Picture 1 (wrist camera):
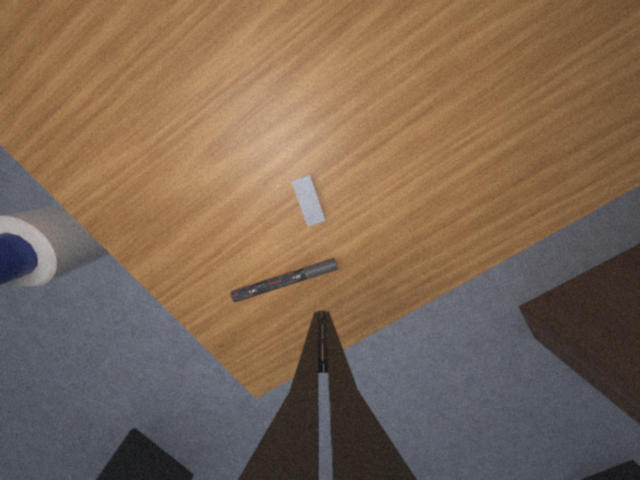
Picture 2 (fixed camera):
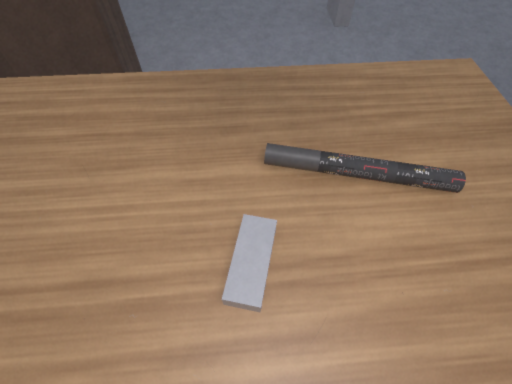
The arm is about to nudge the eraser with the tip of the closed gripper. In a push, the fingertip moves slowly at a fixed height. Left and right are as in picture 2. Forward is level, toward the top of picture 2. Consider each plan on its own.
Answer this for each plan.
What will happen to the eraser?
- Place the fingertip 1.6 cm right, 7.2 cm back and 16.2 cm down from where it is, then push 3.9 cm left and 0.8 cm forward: It slides, and turns clockwise by about 40° (seen from above).
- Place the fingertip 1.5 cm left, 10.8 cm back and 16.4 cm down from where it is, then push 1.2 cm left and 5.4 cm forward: It slides, and turns clockwise by about 25° (seen from above).
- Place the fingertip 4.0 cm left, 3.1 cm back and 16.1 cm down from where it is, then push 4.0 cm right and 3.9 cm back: It slides, and turns counterclockwise by about 40° (seen from above).
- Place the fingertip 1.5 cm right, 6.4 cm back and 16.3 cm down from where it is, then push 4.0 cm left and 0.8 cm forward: It slides, and turns clockwise by about 45° (seen from above).
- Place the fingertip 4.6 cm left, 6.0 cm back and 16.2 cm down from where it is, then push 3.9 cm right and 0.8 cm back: It slides, and turns counterclockwise by about 40° (seen from above).
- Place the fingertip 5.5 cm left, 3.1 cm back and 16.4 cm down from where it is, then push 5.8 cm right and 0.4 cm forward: It slides, and turns clockwise by about 45° (seen from above).
